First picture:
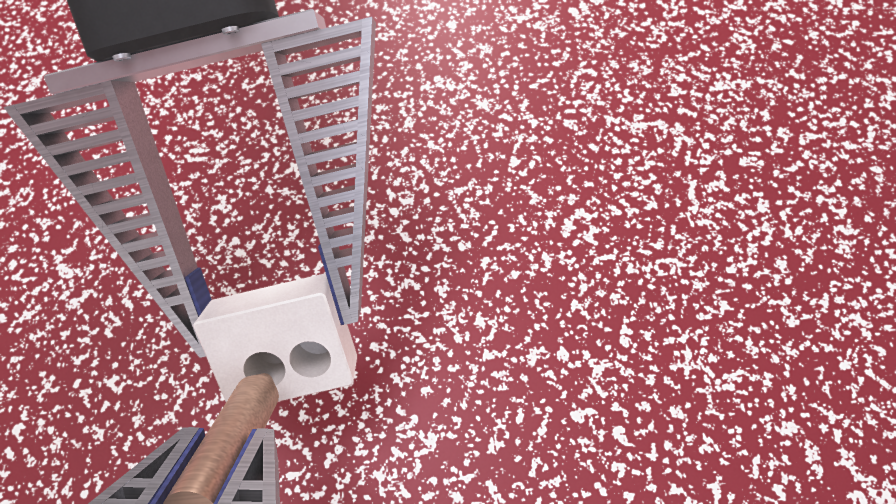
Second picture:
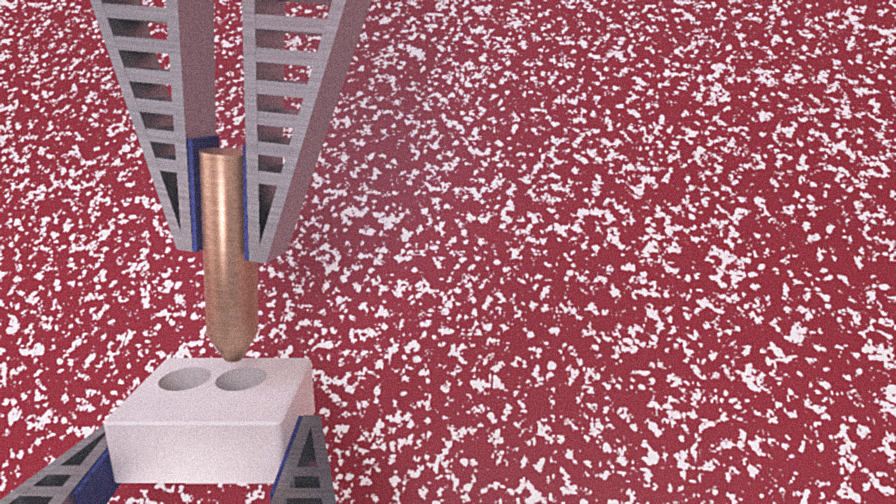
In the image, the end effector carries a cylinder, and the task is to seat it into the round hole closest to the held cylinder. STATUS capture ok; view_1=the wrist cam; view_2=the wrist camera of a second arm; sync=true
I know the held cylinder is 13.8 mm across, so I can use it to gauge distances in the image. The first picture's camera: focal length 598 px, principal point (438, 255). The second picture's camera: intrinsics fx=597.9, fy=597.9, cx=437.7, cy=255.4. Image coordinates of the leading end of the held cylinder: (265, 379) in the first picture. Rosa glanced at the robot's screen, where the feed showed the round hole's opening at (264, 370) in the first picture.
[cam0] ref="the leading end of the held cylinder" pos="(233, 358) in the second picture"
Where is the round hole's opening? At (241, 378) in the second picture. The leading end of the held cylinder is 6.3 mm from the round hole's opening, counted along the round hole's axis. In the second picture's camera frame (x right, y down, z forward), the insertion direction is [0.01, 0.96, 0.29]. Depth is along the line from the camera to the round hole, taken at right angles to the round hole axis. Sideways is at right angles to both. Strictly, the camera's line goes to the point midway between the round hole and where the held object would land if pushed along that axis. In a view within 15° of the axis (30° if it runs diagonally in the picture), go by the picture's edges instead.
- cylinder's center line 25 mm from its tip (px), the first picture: (239, 426)
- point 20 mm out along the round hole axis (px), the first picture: (250, 404)
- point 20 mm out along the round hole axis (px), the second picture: (233, 313)
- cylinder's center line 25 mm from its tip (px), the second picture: (231, 275)
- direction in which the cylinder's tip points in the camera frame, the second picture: [-0.08, 0.95, 0.30]
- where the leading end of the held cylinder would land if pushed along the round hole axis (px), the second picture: (235, 378)
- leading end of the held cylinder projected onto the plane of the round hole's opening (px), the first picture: (269, 369)
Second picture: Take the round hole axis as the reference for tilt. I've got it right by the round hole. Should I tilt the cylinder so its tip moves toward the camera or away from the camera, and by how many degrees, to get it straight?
Tip toward the camera, 2°
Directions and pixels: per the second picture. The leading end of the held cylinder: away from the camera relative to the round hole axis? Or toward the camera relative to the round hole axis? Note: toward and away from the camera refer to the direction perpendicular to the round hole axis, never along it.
away
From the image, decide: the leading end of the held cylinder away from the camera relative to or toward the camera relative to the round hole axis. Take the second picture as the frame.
away
